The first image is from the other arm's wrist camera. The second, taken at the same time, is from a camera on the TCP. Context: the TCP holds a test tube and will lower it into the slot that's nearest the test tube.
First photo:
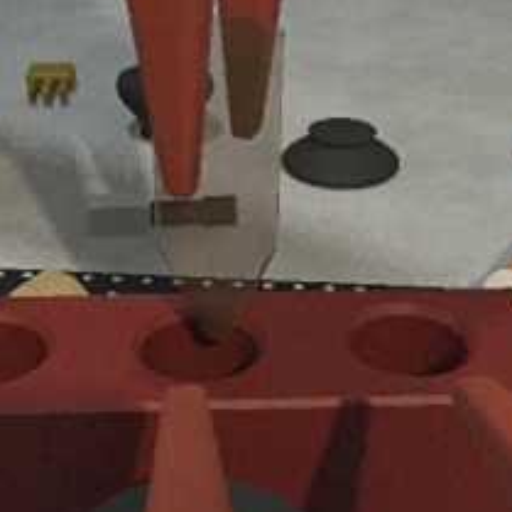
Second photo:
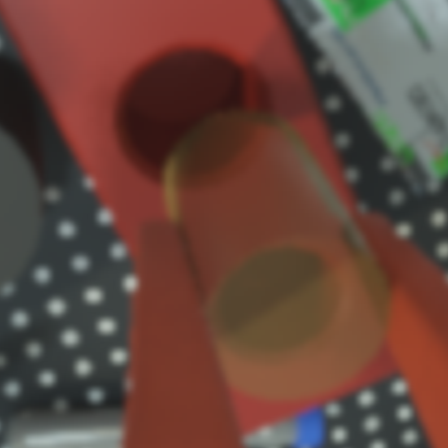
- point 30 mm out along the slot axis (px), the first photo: (196, 217)
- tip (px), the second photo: (218, 130)
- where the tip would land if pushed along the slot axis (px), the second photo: (218, 129)
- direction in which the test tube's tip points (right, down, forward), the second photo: [-0.11, -0.46, 0.88]
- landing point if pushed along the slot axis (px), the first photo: (218, 334)
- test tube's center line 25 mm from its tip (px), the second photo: (242, 187)

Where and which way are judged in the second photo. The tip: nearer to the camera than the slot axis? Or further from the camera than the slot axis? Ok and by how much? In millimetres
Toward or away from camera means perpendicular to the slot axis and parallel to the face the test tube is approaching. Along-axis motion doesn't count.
4 mm further
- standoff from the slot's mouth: 0 mm
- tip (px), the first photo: (218, 333)
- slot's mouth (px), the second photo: (194, 117)
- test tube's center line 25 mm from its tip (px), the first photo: (217, 231)
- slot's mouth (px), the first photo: (199, 342)
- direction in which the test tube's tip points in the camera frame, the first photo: [0.00, 0.81, 0.59]
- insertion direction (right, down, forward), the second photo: [-0.10, -0.47, 0.88]
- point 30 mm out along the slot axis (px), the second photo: (218, 188)

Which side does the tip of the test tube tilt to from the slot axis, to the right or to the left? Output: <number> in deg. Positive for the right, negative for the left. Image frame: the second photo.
-1

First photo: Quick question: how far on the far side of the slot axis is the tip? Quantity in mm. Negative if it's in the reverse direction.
+3

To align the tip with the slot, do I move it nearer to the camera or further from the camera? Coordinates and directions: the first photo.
nearer
